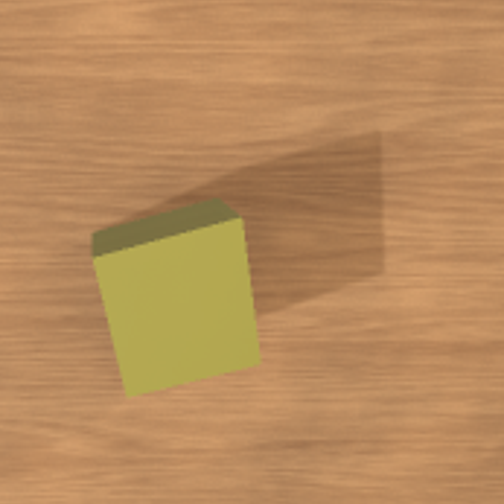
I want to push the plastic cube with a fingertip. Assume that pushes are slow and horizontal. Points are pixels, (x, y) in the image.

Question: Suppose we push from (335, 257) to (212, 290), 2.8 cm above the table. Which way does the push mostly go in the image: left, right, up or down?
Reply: left

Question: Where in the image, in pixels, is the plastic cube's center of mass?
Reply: (173, 296)

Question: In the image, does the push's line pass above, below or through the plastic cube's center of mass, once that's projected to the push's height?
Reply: Through it

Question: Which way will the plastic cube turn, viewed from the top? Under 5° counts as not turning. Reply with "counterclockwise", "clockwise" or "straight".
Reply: straight
